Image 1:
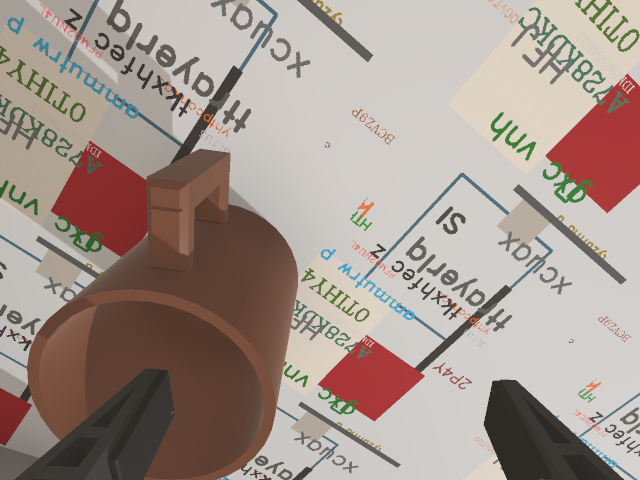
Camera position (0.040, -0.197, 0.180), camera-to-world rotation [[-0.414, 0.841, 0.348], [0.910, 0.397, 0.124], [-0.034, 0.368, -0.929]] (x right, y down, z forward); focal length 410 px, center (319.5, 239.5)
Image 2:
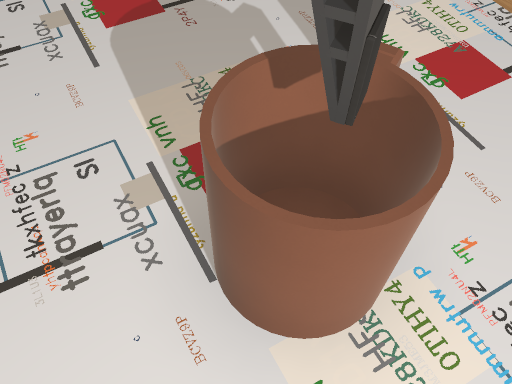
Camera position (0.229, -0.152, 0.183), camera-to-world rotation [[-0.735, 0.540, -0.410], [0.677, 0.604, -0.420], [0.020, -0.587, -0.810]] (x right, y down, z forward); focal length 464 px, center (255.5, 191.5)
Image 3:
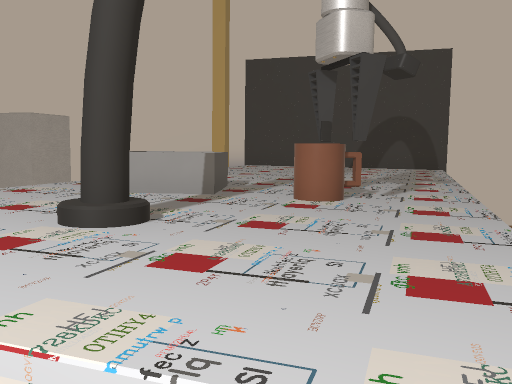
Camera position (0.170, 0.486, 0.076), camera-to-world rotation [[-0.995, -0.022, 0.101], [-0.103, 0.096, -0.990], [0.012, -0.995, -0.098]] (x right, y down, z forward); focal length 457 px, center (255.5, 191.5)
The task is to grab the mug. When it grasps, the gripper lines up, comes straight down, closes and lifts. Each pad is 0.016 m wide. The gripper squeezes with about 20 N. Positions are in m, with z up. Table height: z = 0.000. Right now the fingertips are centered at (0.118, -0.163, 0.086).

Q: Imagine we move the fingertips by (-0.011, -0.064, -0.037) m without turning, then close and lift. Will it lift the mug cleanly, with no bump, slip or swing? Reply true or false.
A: true

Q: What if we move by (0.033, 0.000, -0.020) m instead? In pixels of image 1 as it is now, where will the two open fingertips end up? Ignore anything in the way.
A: (166, 416) and (417, 424)
